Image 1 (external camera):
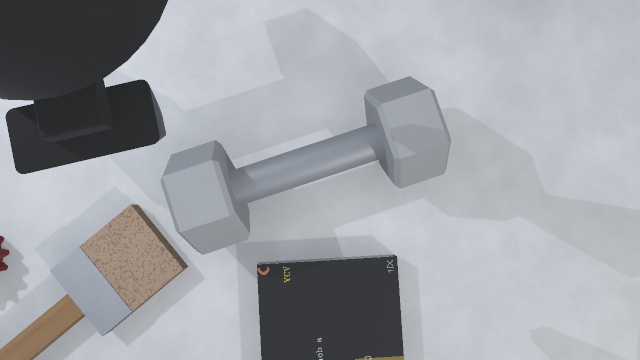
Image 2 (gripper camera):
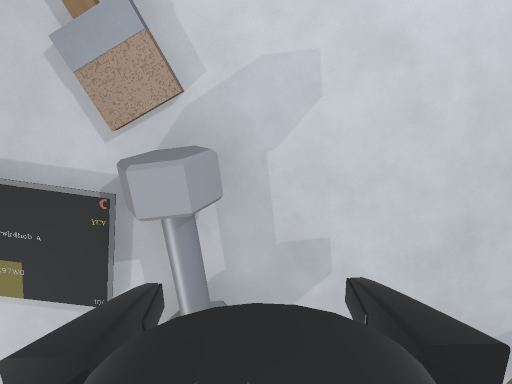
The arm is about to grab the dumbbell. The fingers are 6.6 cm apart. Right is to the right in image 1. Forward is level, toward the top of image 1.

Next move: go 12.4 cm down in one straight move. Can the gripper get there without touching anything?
No.
